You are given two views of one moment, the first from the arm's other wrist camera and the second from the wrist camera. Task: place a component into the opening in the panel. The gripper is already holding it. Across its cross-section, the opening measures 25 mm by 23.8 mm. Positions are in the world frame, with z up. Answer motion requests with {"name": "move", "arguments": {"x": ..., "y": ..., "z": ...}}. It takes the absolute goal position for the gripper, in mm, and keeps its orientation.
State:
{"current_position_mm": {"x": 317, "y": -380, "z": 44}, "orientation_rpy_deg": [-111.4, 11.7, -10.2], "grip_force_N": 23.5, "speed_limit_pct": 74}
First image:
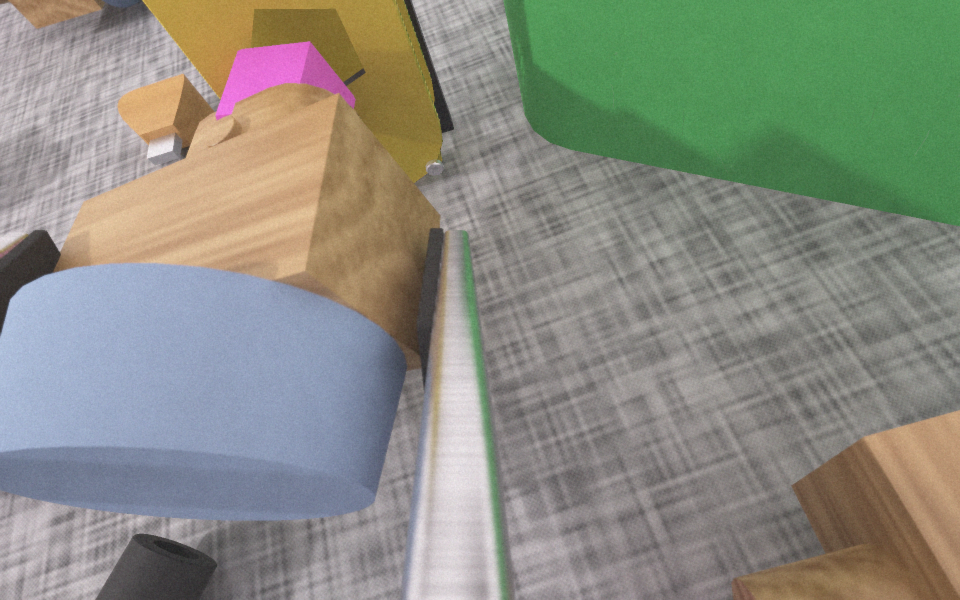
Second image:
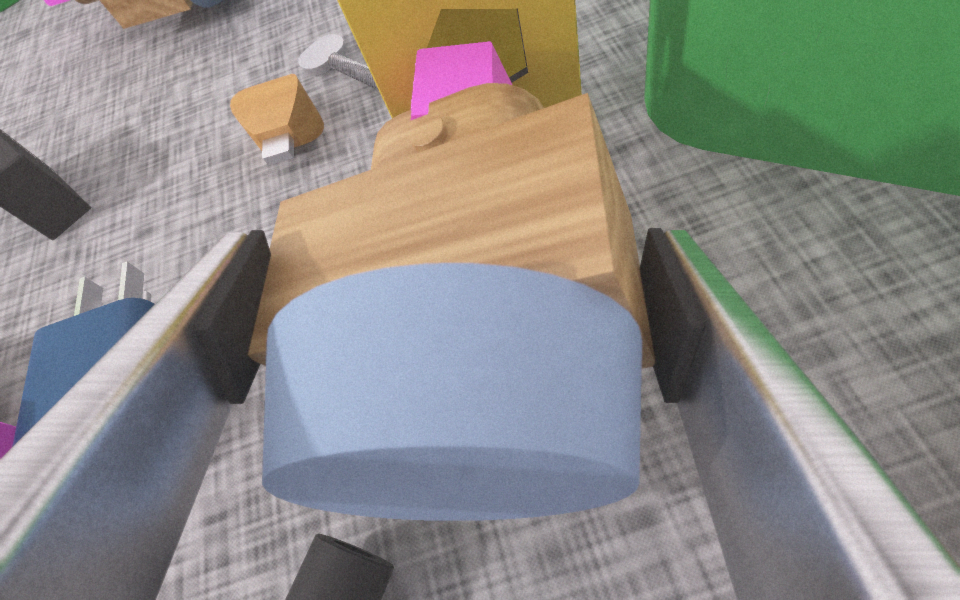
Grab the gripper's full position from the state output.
{"x": 317, "y": -380, "z": 44}
